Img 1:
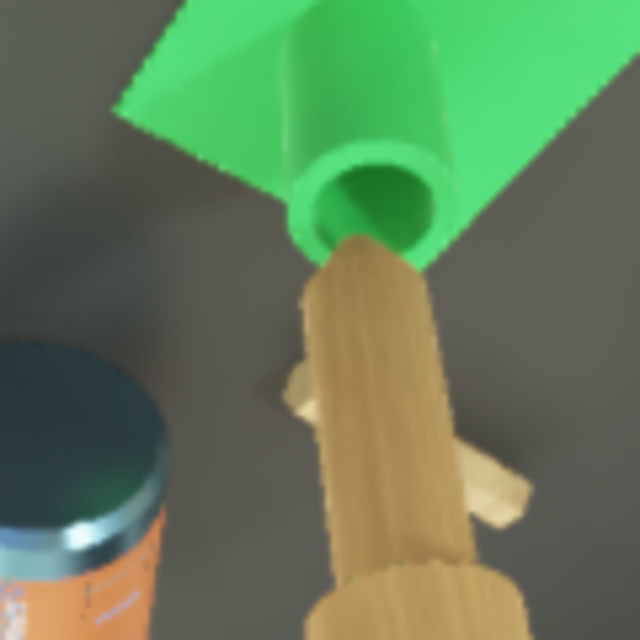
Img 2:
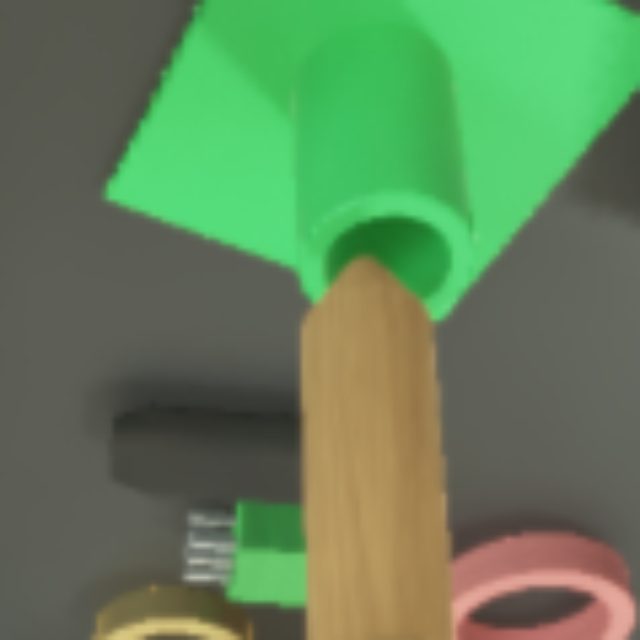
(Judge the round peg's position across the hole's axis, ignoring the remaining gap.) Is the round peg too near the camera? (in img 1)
No
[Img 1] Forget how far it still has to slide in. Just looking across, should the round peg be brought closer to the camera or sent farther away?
closer
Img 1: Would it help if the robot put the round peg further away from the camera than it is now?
No
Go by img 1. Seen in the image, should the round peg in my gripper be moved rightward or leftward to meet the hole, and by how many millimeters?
Rightward, 2.4 mm
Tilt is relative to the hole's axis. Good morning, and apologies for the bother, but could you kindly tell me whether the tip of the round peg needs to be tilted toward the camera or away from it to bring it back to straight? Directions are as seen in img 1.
Away
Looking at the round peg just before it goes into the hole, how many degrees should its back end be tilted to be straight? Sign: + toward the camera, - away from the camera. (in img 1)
+2°
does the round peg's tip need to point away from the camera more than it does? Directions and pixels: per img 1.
yes
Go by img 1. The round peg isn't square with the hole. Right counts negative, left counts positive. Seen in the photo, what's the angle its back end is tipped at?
-3°
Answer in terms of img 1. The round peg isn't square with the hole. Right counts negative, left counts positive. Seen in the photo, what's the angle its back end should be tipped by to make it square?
3°
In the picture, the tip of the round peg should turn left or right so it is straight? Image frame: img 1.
right
